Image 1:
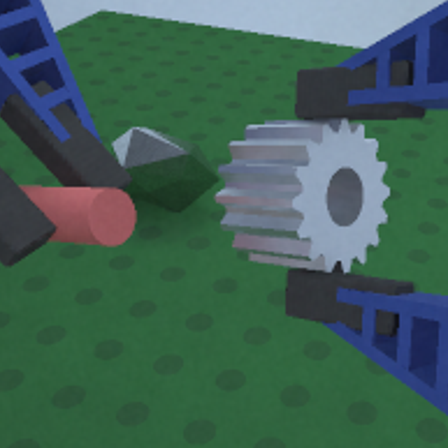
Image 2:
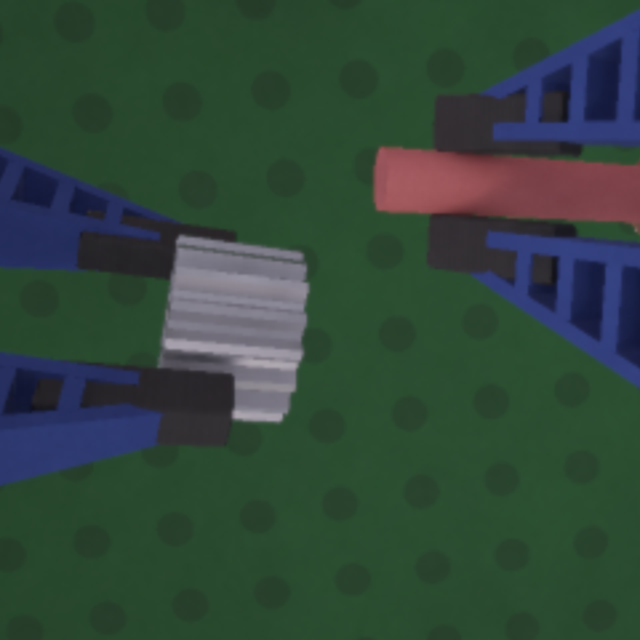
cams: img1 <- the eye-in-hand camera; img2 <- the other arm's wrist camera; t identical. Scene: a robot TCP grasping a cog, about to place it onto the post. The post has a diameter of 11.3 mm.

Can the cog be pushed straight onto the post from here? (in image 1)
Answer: No. Tilt the cog's rear end 7° away from the camera, pivoting on its leading end. Move the cog 6.3 mm down in the image and 31.1 mm towards the camera. Then guide it straight on.
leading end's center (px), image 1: (269, 192)
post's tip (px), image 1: (113, 217)
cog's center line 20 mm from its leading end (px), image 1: (340, 196)
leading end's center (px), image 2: (289, 335)
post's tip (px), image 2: (380, 179)
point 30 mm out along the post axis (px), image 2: (199, 168)
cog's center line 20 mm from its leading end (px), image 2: (174, 324)
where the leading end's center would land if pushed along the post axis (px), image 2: (362, 335)
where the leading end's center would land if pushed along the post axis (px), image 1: (222, 191)

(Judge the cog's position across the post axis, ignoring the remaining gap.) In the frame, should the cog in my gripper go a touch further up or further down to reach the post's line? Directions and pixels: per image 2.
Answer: up

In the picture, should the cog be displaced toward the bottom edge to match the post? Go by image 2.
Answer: No
